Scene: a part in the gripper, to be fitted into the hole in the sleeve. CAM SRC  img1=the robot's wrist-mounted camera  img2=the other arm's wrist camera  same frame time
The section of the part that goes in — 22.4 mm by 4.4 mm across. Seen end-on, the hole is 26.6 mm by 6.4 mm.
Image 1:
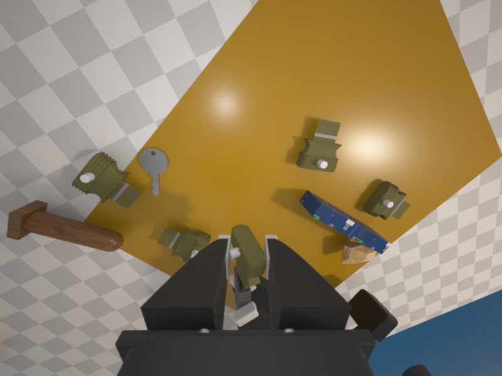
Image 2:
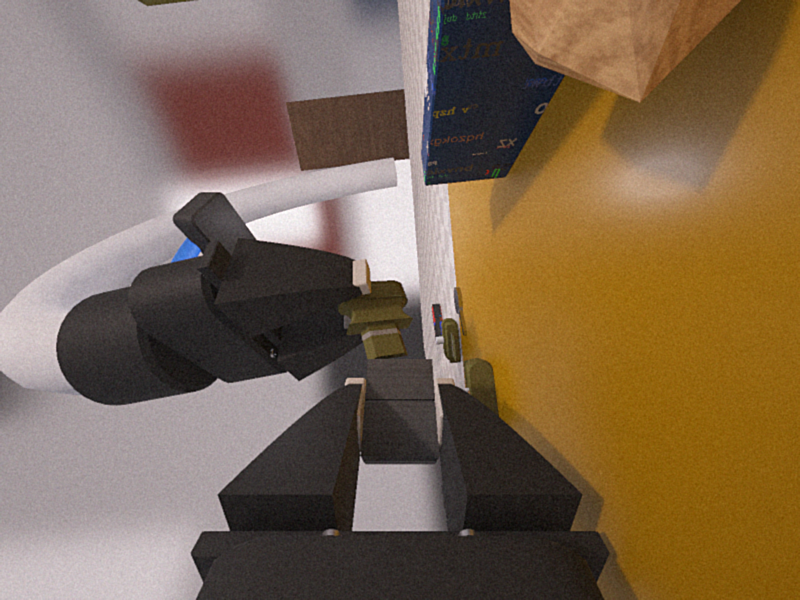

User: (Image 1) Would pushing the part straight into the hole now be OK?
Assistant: Not yet. Tilt the part's rear end 5° to the left and 16° further from the camera, pivoting on its tip. Twist it 15° clockwise, as seen from its rear end. Shift the part 0.7 mm to the left and 5.2 mm further from the camera. Then guide it straight in.
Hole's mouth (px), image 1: [241, 277]
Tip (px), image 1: [242, 278]
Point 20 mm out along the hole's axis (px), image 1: [241, 259]
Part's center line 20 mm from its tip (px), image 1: [244, 264]
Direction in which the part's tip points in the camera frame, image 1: [-0.12, 0.83, 0.55]
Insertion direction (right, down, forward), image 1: [-0.01, 0.95, 0.30]
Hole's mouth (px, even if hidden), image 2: [400, 364]
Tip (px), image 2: [389, 356]
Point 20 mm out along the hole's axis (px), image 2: [400, 330]
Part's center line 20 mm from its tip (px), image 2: [380, 324]
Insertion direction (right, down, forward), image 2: [0.00, 0.78, -0.62]
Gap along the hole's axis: 4.2 mm
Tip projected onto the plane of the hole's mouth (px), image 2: [389, 364]
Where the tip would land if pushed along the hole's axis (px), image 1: [242, 282]
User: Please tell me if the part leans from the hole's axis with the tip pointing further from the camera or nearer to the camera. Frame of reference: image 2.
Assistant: Further
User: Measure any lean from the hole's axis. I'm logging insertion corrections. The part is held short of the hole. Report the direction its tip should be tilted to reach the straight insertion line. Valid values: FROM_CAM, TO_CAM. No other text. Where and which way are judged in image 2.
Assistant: TO_CAM
